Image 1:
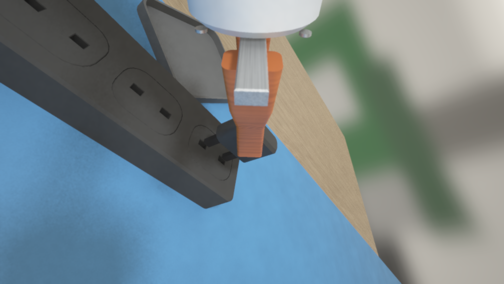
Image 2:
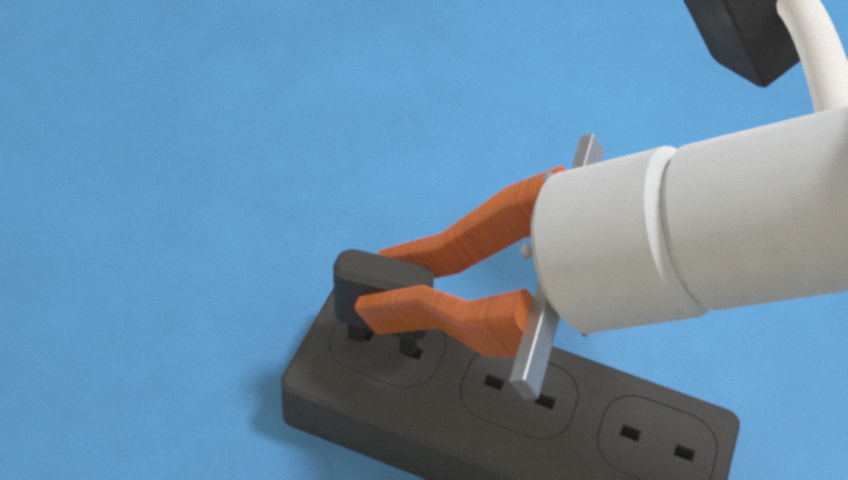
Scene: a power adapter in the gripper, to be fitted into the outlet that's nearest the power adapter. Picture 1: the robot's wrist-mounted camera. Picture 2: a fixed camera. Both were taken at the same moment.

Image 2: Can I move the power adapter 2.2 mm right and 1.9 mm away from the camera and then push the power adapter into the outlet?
No. Tilt the power adapter's tail end 2.6 degrees right and 3.2 degrees towards the camera, pivoting on its tip. Twist it 5.0 degrees clockwise, as seen from its tail end. Then make that move, and guide it straight in.

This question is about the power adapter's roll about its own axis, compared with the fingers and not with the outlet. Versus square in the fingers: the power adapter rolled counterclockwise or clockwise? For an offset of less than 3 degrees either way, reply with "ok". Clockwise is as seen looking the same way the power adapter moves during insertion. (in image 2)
ok
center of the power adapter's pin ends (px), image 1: (215, 150)
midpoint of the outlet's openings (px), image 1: (212, 152)
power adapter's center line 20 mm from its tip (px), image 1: (235, 143)
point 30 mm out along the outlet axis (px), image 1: (242, 138)
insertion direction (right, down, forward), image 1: [-0.80, 0.36, 0.48]
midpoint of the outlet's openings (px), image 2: (387, 342)
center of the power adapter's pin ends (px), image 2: (382, 344)
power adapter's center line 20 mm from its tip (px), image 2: (382, 313)
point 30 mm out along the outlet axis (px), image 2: (391, 298)
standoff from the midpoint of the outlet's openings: 1.0 mm
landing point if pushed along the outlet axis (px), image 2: (382, 345)
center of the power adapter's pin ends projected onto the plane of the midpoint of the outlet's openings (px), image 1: (214, 151)

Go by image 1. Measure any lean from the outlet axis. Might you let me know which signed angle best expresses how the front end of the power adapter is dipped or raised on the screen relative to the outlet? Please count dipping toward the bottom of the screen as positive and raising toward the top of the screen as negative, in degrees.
-4.1°

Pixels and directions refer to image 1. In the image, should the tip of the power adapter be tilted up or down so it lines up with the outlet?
down
